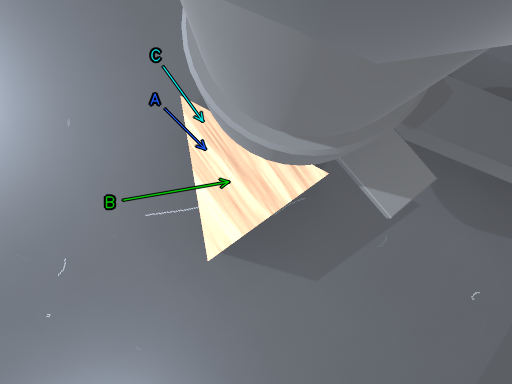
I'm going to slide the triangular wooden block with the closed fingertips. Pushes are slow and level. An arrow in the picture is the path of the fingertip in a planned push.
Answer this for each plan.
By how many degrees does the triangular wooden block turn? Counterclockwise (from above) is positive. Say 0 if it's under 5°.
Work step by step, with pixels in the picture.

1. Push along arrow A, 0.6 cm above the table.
Center of mass: (240, 178)
Path: (165, 108) to (205, 149)
Looking along the push, its line passes 0.2 cm right of the center of mass.
The fingertip meets that side 55° from head-on, so it slides along it, and the force ends up left of the center of mass.
That turns it clockwise.
Answer: -17
